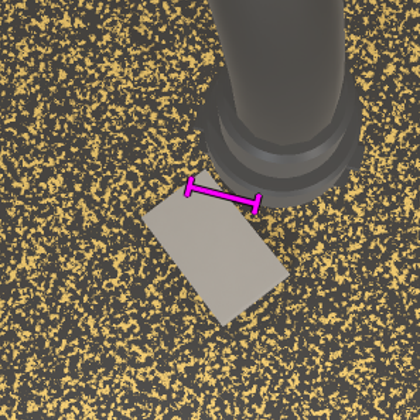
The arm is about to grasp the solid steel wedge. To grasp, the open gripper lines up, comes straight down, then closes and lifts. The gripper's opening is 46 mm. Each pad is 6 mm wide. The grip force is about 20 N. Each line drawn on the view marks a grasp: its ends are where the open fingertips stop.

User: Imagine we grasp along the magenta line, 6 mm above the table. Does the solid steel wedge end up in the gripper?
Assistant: No.
